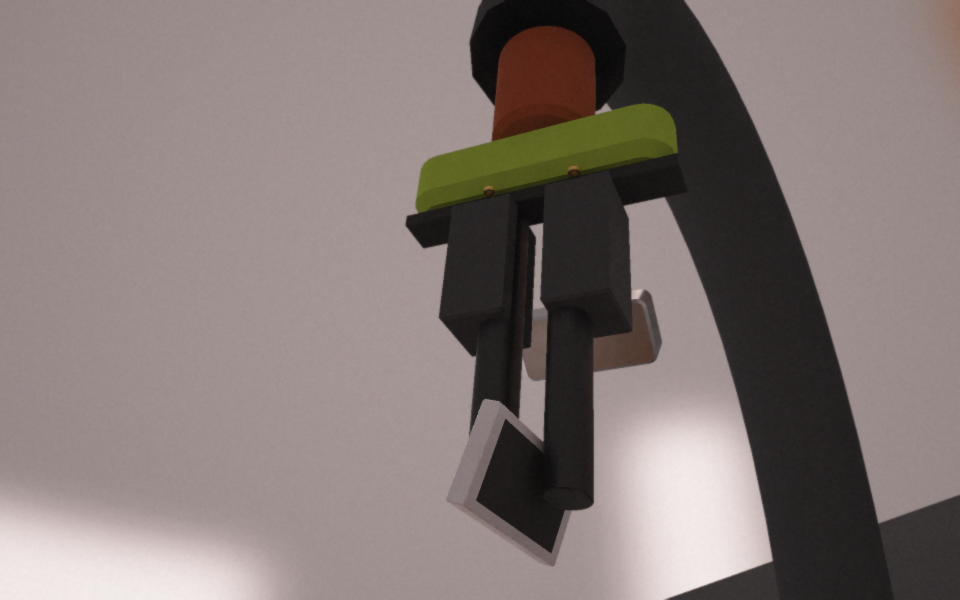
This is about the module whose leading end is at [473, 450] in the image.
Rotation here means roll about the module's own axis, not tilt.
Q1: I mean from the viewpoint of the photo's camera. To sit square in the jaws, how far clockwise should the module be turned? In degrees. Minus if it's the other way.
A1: -18
